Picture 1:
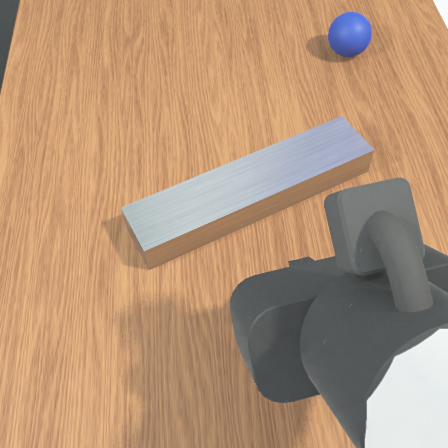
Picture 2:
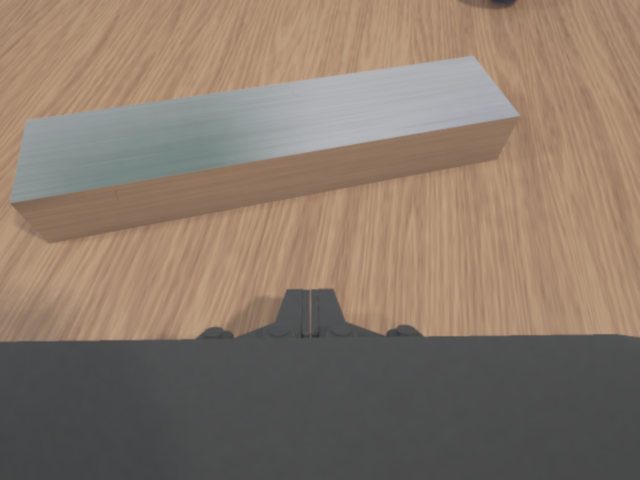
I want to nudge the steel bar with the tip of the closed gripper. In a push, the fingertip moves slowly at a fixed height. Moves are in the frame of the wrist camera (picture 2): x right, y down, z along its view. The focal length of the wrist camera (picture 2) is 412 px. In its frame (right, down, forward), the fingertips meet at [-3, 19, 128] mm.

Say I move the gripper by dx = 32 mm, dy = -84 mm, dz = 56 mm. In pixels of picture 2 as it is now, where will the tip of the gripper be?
[385, 96]

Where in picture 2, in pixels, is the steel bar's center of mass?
[280, 141]

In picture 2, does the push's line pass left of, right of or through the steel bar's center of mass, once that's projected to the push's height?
Right of it

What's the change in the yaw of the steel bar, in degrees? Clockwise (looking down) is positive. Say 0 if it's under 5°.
-21

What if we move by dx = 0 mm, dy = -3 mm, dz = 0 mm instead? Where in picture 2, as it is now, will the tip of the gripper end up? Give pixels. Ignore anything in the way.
[310, 292]

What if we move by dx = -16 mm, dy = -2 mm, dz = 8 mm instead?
[263, 291]
